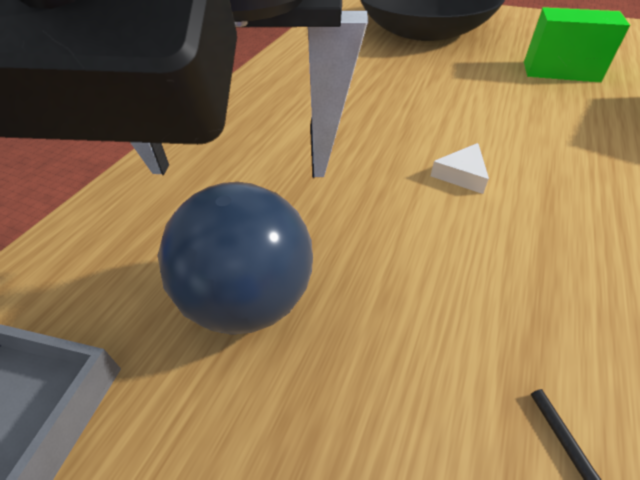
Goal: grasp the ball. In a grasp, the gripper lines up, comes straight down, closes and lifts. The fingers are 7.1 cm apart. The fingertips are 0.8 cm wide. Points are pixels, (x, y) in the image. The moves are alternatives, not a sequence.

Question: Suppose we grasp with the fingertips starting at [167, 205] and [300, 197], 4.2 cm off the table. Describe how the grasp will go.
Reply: A finger catches its edge, and pushes it aside.

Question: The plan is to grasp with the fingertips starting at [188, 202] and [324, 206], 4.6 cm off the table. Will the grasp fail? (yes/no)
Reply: yes
